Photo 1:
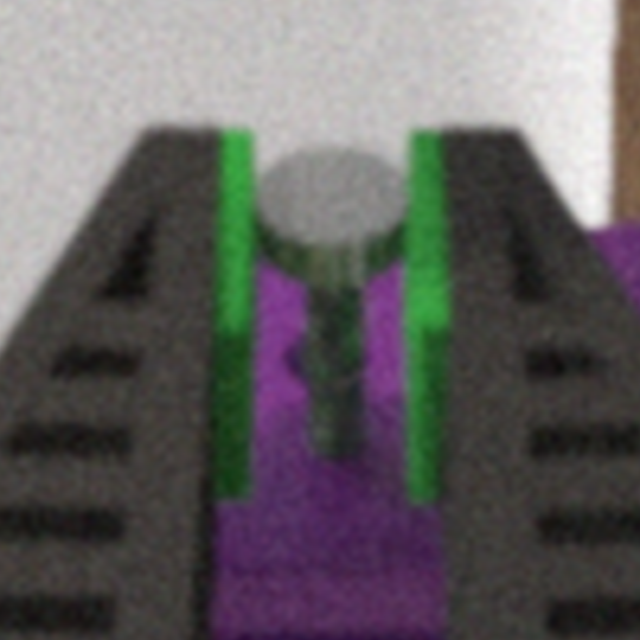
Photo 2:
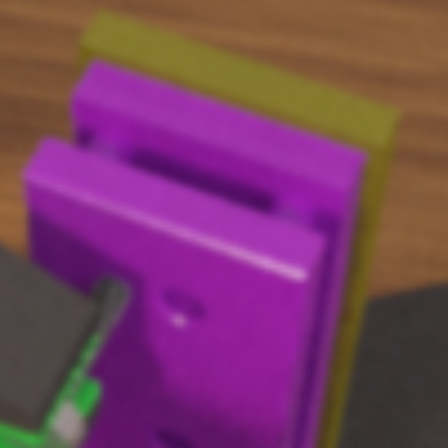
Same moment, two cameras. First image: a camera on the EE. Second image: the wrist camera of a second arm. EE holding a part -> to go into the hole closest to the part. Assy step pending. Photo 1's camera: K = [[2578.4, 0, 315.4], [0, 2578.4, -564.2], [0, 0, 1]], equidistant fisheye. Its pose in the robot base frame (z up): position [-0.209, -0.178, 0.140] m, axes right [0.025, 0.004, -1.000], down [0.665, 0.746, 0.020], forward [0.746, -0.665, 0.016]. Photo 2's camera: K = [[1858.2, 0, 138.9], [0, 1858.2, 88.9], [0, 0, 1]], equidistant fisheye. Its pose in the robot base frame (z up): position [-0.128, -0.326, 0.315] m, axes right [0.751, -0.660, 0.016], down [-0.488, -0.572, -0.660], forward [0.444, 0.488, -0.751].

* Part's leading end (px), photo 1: x=339, y=442
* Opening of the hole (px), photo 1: x=330, y=358
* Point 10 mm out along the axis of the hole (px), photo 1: x=327, y=248
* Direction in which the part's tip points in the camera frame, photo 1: [0.02, 0.92, 0.40]
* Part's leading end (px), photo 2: x=114, y=287
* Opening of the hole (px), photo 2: x=181, y=307
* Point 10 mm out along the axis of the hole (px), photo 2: x=145, y=376
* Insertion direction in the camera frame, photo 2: [0.41, -0.68, 0.61]
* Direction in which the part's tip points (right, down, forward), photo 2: [0.41, -0.68, 0.61]
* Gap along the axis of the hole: 0.1 mm
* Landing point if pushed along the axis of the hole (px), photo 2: x=115, y=286
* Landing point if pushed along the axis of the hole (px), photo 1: x=339, y=443
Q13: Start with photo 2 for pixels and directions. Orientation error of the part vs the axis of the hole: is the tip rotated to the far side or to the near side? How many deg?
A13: Can't tell exactly from this view: somewhere between 13° to the near side and 16° to the far side. A closer look or another angle would help.
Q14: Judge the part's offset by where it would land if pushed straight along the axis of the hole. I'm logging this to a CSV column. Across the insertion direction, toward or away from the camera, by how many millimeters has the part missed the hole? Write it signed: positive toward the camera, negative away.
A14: -2.6
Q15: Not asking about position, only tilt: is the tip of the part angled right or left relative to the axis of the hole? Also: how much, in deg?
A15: Can't tell exactly from this view: probably between 28° left and 5° right. I'd look again from closer, or from another side.
